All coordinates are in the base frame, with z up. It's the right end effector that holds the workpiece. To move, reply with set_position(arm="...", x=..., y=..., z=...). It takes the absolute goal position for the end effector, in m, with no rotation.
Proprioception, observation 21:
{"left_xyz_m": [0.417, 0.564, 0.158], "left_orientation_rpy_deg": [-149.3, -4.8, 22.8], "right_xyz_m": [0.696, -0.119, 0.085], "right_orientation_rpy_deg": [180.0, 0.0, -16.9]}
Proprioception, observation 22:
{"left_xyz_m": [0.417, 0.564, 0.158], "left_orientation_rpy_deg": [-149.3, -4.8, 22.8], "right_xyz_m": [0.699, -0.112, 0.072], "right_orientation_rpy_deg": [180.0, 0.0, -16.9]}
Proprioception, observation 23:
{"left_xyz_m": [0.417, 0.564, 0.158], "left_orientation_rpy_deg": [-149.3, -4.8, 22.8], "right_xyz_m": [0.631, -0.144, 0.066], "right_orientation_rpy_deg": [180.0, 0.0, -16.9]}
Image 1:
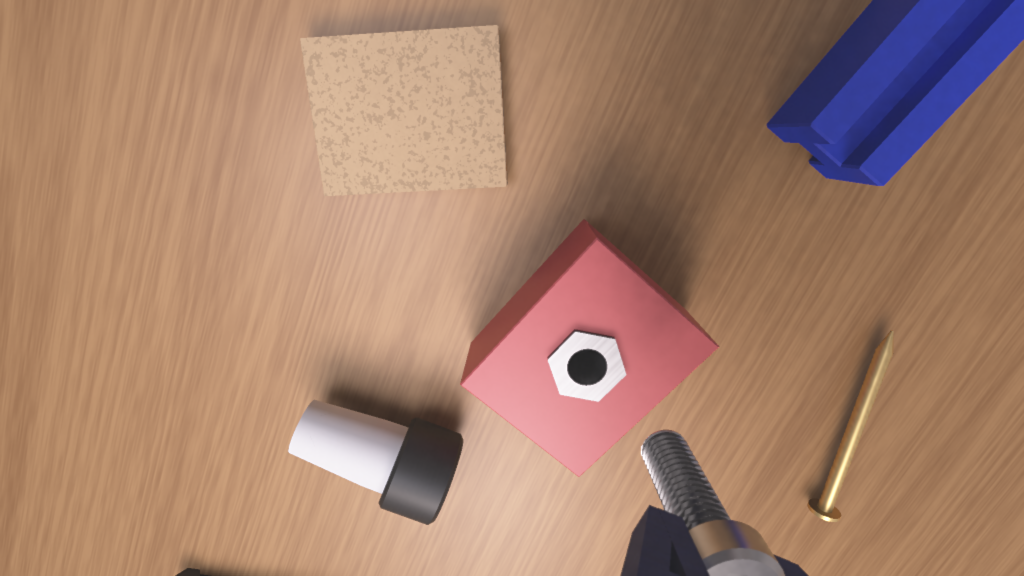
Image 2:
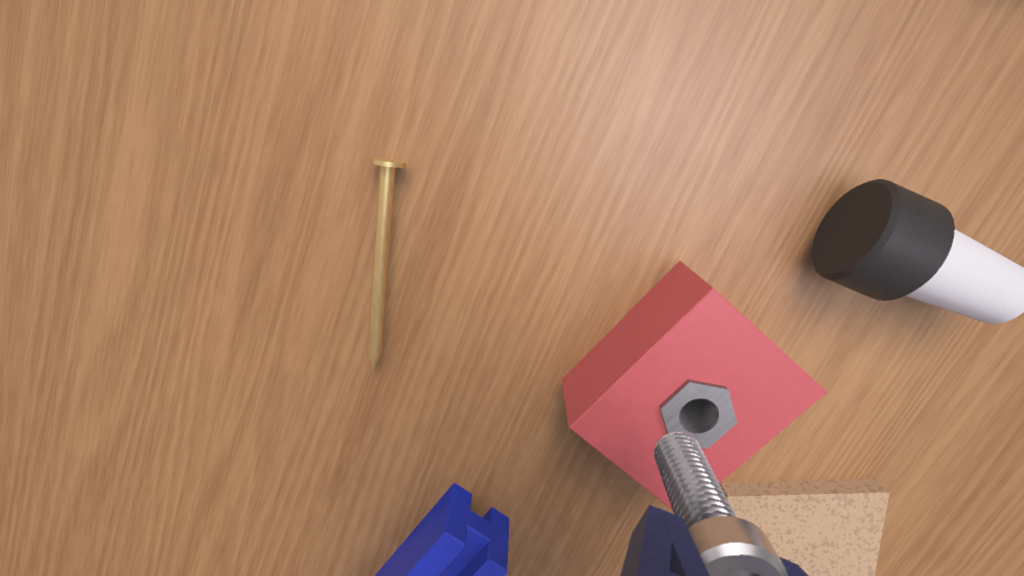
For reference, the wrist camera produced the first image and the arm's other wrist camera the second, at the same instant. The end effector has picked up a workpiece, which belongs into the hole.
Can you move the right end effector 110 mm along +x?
set_position(arm="right", x=0.741, y=-0.144, z=0.066)
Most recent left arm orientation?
[-149.3, -4.8, 22.8]
